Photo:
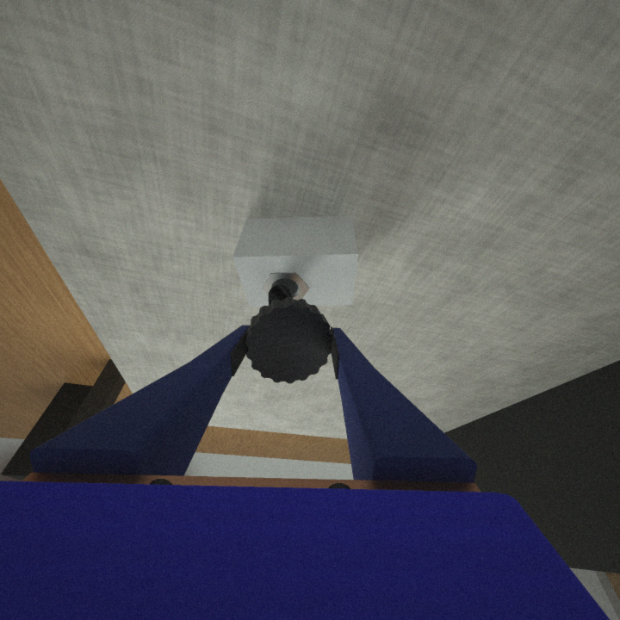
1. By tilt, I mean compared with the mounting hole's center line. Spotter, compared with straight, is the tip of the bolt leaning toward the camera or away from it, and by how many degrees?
Away from the camera, 30°
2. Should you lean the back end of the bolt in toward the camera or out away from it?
away
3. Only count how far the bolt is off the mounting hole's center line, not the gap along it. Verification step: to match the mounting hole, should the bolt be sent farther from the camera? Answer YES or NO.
NO
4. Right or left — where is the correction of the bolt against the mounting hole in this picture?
Right
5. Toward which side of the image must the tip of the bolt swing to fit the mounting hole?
Right
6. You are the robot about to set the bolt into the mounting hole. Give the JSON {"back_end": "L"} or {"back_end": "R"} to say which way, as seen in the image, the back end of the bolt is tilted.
{"back_end": "R"}
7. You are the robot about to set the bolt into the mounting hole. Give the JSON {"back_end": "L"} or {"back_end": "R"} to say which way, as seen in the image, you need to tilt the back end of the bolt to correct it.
{"back_end": "L"}
